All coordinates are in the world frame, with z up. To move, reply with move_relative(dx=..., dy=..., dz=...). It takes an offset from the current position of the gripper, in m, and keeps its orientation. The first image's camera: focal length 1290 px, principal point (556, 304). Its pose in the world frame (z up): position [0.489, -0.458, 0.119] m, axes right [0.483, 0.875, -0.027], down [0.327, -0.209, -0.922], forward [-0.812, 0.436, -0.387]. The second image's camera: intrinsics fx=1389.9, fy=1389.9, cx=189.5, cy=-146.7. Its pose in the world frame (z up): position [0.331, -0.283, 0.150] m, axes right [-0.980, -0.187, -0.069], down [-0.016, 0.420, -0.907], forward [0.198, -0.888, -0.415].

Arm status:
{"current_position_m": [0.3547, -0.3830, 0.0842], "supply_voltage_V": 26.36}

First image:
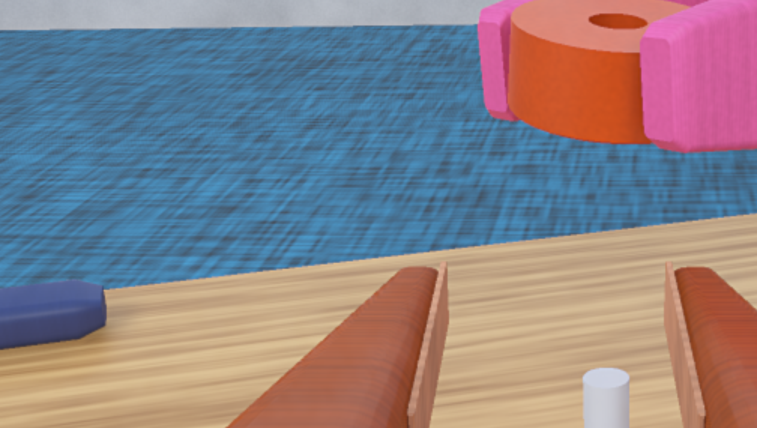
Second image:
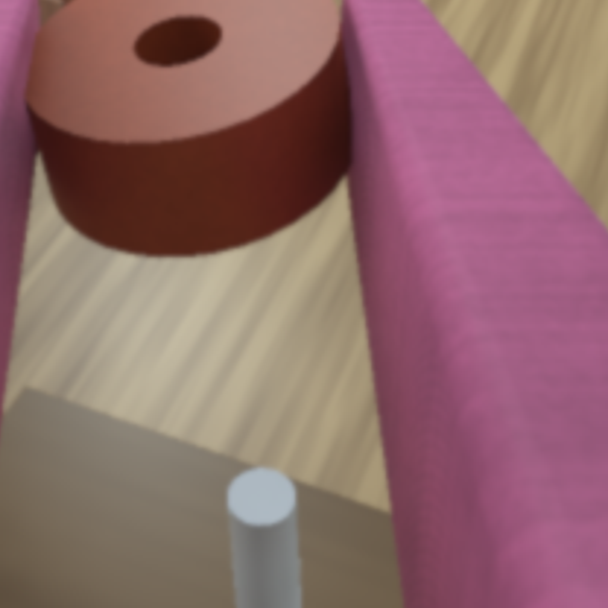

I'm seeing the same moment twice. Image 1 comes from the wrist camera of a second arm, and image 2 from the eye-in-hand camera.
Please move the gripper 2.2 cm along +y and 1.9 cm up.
move_relative(dx=0.0000, dy=0.0220, dz=0.0190)
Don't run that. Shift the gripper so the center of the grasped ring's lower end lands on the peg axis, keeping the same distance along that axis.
move_relative(dx=-0.0032, dy=0.0006, dz=0.0000)
